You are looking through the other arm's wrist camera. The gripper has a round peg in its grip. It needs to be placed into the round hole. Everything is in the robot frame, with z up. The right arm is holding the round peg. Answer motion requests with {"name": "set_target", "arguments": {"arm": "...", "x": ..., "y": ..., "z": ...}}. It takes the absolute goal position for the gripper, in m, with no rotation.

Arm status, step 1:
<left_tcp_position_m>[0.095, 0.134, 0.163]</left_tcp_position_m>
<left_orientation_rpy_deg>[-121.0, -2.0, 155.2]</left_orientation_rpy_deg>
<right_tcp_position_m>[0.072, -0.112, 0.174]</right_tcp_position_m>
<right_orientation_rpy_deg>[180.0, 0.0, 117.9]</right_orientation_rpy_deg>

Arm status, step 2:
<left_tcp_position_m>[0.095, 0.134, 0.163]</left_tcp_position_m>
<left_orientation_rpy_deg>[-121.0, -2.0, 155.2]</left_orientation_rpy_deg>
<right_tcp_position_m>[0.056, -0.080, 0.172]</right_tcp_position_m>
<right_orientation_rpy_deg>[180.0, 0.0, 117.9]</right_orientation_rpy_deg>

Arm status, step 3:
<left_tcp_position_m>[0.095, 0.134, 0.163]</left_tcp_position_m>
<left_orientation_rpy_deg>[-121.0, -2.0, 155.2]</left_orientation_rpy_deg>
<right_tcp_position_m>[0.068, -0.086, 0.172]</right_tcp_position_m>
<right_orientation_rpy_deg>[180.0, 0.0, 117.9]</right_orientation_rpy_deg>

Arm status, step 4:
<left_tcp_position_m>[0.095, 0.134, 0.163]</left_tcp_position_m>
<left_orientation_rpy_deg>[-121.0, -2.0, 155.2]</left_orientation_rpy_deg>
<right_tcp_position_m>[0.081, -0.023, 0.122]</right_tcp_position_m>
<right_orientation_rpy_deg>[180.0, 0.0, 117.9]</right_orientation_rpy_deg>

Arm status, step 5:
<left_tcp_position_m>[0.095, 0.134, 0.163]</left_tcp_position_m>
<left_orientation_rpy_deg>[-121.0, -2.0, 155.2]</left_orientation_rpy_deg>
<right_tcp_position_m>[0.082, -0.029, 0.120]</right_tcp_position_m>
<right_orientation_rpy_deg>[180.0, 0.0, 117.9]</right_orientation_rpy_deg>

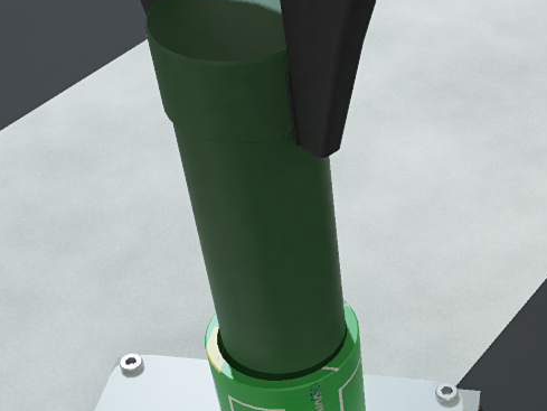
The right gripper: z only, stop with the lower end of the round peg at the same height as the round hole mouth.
{"name": "set_target", "arguments": {"arm": "right", "x": 0.082, "y": -0.029, "z": 0.119}}
